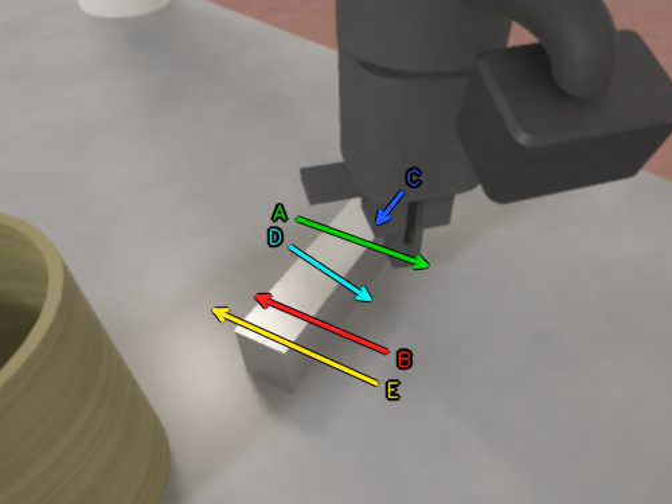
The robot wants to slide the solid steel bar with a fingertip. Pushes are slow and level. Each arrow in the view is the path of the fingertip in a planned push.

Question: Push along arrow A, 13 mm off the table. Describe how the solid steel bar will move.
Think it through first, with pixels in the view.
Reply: The push goes from [297, 219] to [426, 265].
In the view, it goes mostly right.
The center of mass is at [335, 274].
The push's line passes above the center of mass.
Pushing right, above the center of mass, turns it clockwise.
Answer: It slides, and turns clockwise by about 45° (seen from above).
